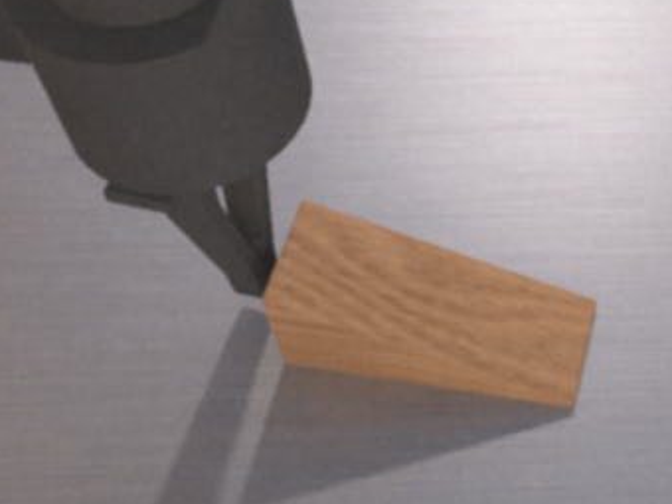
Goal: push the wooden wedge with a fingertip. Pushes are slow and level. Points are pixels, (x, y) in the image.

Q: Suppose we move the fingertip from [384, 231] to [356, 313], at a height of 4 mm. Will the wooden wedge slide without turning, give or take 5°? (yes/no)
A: no
